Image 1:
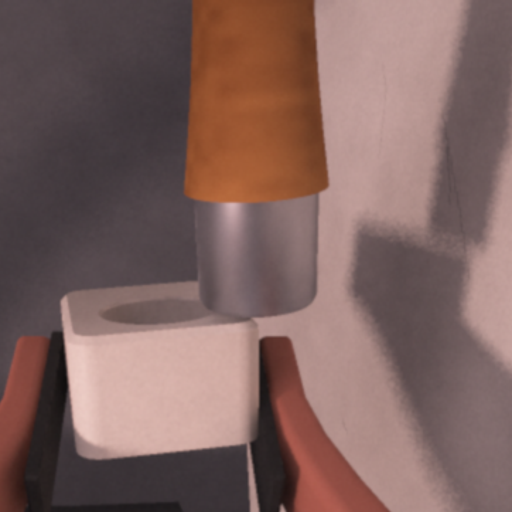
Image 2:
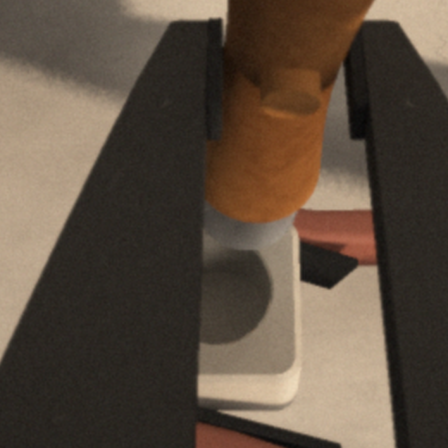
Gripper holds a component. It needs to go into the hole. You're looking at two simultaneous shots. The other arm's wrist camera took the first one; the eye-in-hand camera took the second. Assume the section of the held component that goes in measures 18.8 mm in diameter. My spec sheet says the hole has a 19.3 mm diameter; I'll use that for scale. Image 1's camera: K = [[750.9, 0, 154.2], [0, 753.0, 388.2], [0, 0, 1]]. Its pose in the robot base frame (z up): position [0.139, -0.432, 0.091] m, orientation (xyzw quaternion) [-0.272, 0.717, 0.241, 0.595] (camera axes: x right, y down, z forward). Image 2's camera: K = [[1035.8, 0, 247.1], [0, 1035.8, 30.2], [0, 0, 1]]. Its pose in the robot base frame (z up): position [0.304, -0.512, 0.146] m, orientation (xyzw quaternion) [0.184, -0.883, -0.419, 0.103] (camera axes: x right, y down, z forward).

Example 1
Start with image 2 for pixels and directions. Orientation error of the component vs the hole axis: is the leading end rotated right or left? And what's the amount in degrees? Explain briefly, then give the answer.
Leading end at (244, 201)
50 mm back along its center line: (279, 63)
If it were straight, that would be at (244, 51)
The difference has a component of 35.1 px right
At about 7.15 px/mm, that's 35.1 / 7.15 = 4.9 mm
Its tail end leans asin(4.9 / 50) = 6° that way, so its leading end points left
Final answer: 6° left
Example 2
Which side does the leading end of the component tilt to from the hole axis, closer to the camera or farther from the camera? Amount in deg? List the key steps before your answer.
If it were straight, the component would be seen about 25° from end-on
It's seen about 23° from end-on
Its tail end leans 25 - 23 = 2° closer to the camera, so its leading end points farther from the camera
Final answer: 2° farther
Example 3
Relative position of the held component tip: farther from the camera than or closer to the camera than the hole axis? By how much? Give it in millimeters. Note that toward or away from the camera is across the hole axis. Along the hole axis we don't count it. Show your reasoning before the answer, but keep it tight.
Image 2: leading end at (244, 201), hole at (215, 288)
Image 1: leading end at (257, 298), hole at (158, 309)
Let g be the gap along the axis, d the offset away from image 2's camera, and s the offset to the right in image 2
s ≈ 5.8 mm
In image 2 it looks 14.6 mm out along the axis: 0.34 g + 0.94 d - 0.04 s = 14.6
In image 1 it looks 0.9 mm out along the axis: 0.97 g + 0.04 d - 0.22 s = 0.9
Solving: g = 1.6 mm, d = 15.2 mm
Final answer: 15.2 mm farther
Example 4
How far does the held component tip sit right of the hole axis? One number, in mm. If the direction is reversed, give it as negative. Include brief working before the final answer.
Leading end at (244, 201), hole at (215, 288)
Gap along the axis ≈ 1.6 mm
Pushed straight in, it lands at (244, 205)
Its miss has a component of 32.7 px right
Scale that way ≈ 5.64 px/mm
Offset = 32.7 / 5.64 = 5.8 mm
Final answer: 5.8
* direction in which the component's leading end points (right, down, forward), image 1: [0.07, 0.90, 0.42]
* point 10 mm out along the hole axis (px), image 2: (213, 266)
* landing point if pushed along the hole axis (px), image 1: (257, 308)
